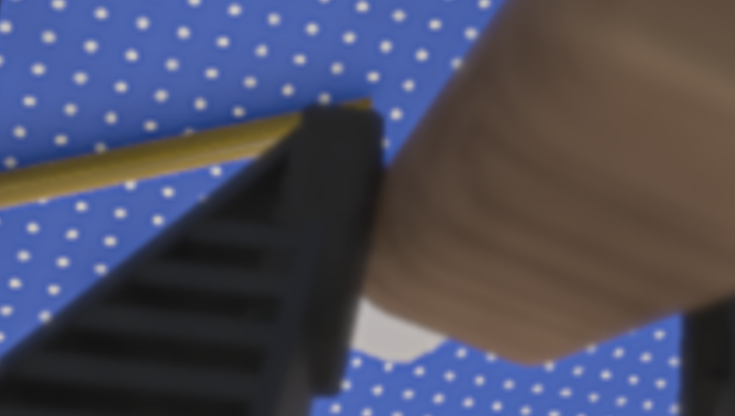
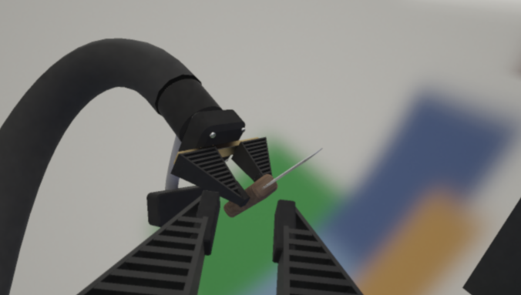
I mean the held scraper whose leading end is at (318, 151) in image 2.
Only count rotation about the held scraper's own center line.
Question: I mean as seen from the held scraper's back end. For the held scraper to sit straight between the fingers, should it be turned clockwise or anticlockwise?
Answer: Anticlockwise

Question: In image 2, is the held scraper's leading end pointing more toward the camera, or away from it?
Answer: Toward

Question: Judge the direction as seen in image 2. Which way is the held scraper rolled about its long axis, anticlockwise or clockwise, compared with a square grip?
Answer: Anticlockwise

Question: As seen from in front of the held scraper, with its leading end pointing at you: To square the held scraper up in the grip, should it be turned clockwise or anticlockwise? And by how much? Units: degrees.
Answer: Clockwise, 12°

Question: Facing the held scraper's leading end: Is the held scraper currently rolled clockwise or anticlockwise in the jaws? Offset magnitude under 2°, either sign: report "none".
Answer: Anticlockwise

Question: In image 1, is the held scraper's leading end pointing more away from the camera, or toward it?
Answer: Away
